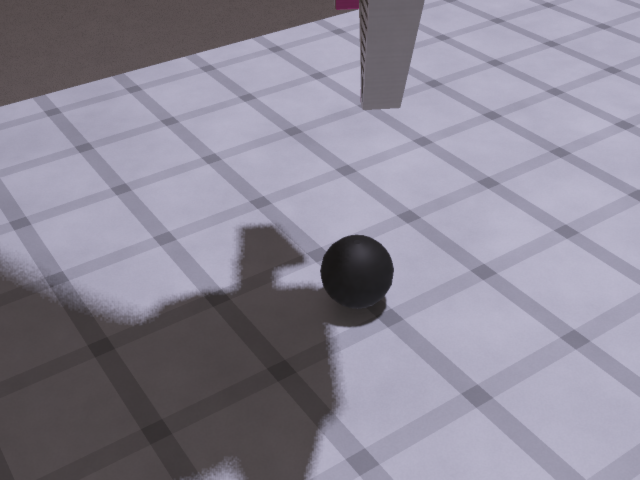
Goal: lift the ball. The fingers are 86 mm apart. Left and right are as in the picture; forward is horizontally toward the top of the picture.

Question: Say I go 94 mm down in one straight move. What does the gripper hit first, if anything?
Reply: Nothing
